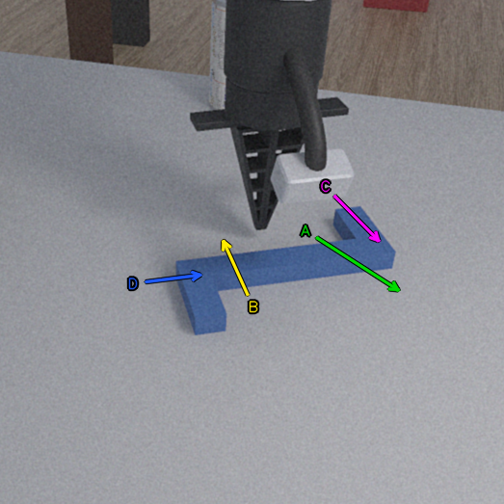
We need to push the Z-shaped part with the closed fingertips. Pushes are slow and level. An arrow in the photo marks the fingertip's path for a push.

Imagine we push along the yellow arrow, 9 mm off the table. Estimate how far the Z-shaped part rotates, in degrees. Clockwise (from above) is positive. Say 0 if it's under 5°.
28
